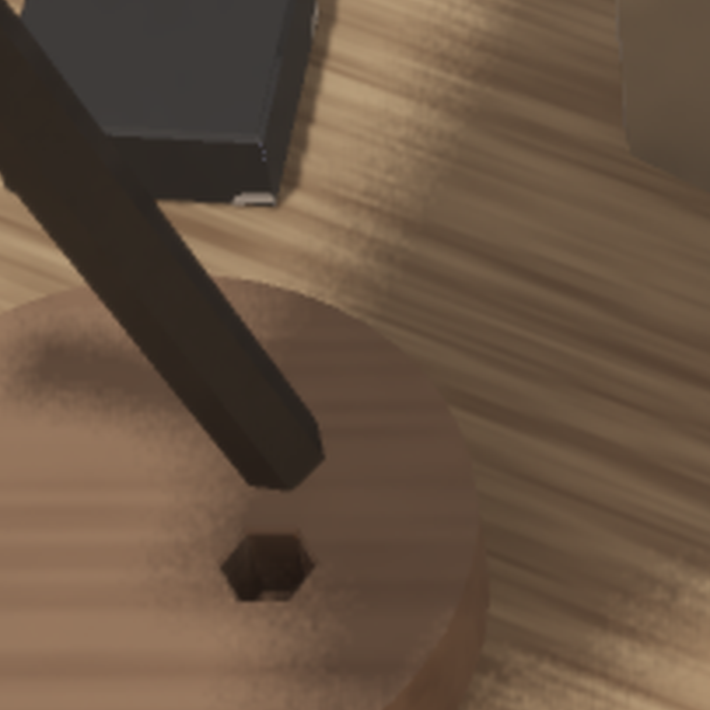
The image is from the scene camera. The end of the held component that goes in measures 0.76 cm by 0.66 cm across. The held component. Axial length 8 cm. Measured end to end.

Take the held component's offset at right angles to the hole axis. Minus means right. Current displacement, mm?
-3.4 mm
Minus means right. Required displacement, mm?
3.4 mm
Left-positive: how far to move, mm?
3.4 mm
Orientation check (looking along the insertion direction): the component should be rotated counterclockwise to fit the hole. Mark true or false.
True
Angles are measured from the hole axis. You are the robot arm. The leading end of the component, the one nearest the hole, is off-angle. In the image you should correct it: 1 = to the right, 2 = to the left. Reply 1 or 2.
2
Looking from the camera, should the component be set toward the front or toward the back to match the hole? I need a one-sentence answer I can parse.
It should be set toward the back.
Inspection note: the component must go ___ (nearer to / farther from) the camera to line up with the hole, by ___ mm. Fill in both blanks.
Farther from, 1.0 mm
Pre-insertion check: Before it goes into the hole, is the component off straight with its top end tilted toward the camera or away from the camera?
Its top end is tilted 4° toward the camera.
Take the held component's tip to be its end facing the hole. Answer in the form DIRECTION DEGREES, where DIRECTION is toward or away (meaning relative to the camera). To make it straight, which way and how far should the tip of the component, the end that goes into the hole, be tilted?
toward 4
